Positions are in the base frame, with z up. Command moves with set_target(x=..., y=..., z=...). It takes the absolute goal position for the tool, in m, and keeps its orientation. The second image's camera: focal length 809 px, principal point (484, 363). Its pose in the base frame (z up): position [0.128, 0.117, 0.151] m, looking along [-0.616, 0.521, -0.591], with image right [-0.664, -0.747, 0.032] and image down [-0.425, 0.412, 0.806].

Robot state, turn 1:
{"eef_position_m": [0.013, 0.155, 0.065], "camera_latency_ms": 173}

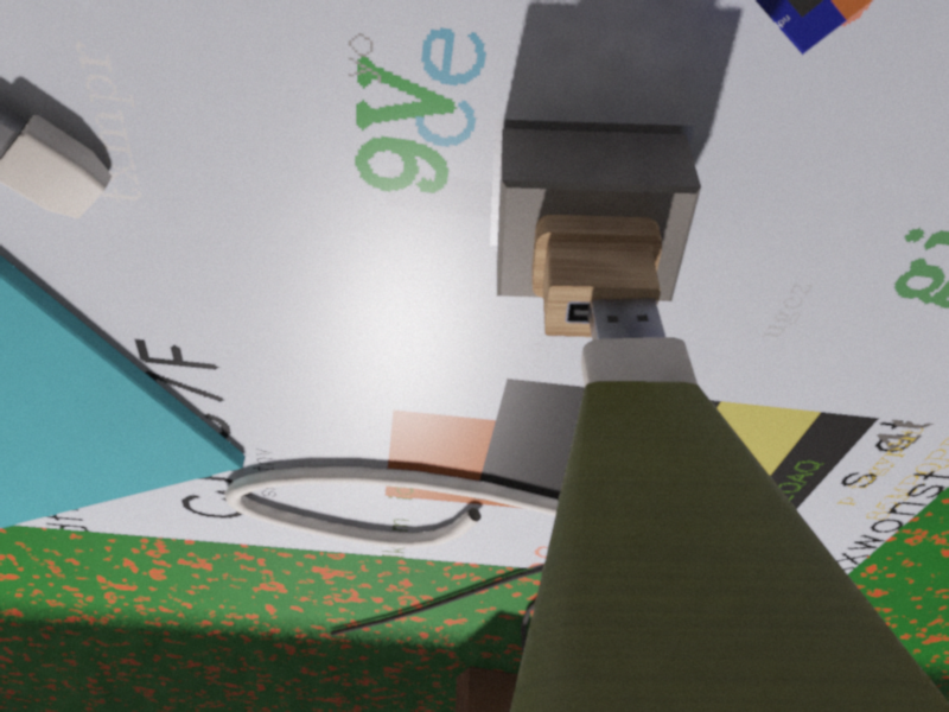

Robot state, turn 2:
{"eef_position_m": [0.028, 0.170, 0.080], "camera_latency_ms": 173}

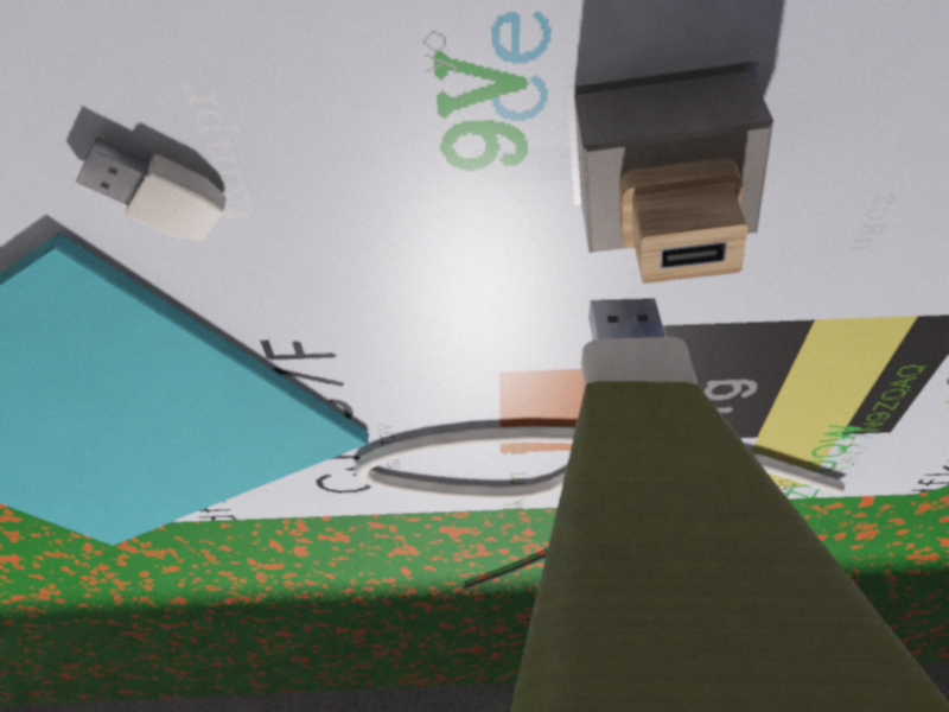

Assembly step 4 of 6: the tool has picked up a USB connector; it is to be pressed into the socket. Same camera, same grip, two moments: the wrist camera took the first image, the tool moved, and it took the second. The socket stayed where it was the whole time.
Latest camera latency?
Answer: 173 ms

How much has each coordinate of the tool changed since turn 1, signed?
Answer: [0.015, 0.015, 0.015]

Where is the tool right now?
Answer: [0.028, 0.170, 0.080]

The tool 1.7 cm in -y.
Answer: set_target(x=0.028, y=0.153, z=0.080)
